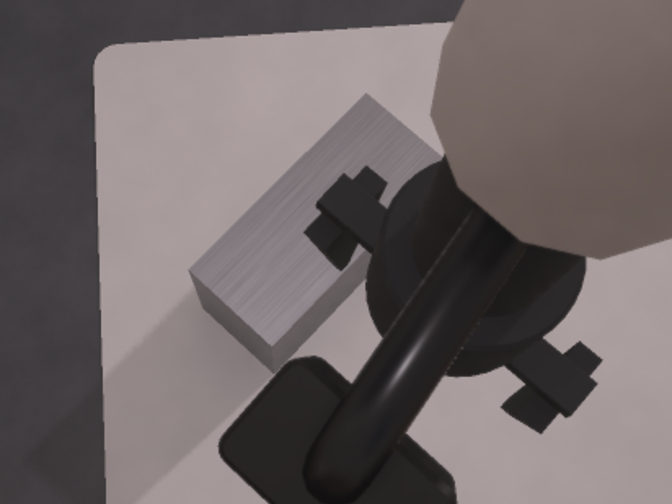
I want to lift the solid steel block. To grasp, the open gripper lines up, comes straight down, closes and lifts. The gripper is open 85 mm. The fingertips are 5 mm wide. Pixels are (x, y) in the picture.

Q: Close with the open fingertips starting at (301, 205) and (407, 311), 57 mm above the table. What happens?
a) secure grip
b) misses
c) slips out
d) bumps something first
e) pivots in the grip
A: d
